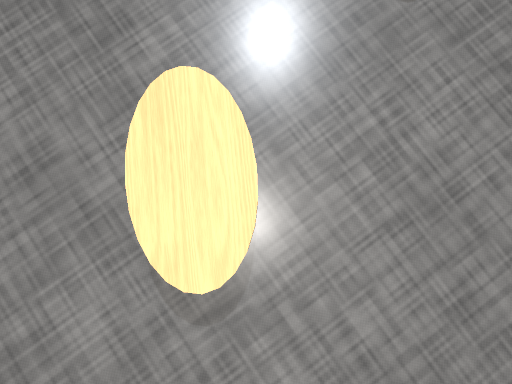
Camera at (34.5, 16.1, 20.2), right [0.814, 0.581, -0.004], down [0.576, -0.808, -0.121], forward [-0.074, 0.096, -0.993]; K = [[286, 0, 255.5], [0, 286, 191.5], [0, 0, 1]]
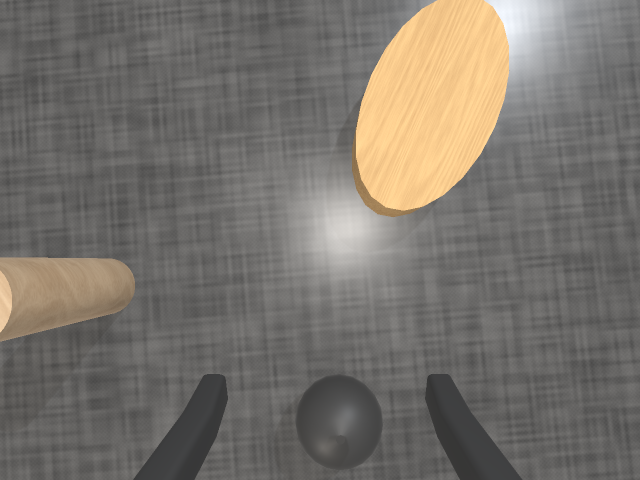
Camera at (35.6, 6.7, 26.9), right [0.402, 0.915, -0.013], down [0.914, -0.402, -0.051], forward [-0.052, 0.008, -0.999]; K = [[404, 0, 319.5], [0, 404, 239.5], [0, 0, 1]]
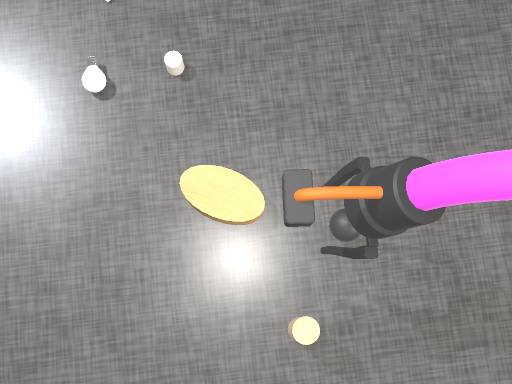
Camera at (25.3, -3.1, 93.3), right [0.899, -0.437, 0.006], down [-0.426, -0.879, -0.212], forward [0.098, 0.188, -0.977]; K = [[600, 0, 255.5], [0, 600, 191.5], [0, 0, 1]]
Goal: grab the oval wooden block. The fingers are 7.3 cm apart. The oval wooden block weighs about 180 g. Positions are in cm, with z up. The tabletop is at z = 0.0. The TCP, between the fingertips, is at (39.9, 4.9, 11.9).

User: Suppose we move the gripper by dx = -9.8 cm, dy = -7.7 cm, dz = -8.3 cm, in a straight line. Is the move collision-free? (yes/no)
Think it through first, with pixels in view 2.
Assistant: Path of the gripper's tip: (326, 388) to (136, 239)
Height above the table: 11.9 cm to 3.6 cm
After 10.1 cm, a finger hits the cylinder at (10, 313).
Answer: no

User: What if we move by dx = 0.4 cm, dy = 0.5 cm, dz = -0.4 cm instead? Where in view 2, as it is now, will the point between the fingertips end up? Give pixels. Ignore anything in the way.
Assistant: (342, 389)

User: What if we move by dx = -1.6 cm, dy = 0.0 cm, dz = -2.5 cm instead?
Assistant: (311, 336)

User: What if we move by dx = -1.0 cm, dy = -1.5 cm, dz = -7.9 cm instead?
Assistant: (295, 338)

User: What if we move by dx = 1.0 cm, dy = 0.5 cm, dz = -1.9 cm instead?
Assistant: (347, 390)

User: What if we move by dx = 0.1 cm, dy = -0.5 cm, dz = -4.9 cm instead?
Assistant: (317, 362)

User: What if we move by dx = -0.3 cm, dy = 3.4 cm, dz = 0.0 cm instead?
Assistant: (407, 343)

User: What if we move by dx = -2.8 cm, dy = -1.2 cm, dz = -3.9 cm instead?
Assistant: (279, 317)

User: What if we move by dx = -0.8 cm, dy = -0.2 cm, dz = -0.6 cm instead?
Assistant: (313, 365)
